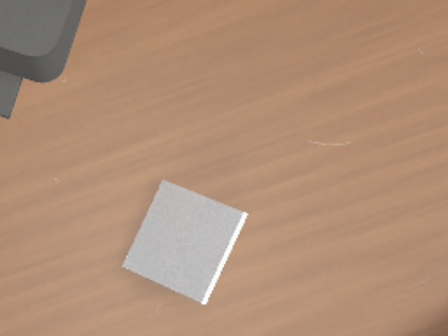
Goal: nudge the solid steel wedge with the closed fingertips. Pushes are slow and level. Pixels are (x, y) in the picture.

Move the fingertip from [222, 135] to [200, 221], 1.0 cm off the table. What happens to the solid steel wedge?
It slides along with almost no turn.
